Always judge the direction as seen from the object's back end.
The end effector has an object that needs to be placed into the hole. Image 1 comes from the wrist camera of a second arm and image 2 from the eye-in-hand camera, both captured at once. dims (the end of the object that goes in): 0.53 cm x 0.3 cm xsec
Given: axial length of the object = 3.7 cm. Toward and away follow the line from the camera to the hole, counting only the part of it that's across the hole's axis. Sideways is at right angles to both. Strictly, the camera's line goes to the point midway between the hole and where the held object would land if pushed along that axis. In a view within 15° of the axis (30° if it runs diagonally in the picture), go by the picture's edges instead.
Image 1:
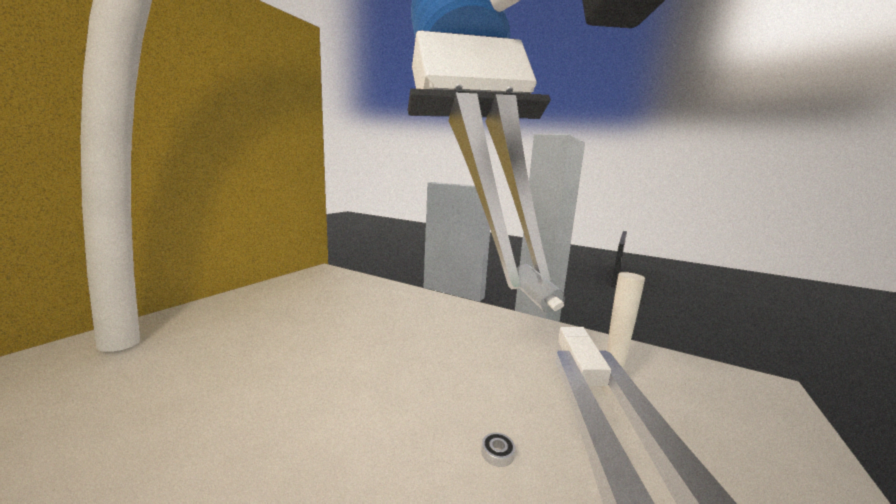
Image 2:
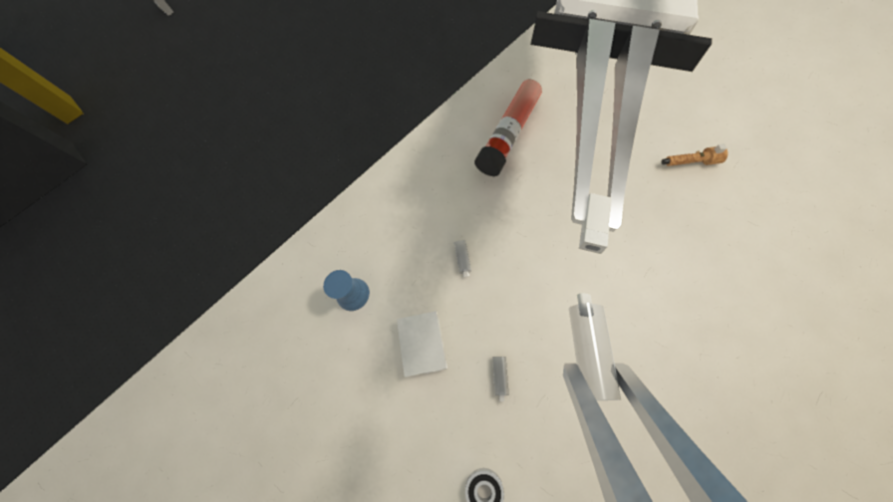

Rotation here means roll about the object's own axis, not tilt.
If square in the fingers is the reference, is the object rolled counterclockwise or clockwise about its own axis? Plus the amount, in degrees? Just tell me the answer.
27° clockwise
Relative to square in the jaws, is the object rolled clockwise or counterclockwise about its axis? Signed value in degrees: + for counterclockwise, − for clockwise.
-27
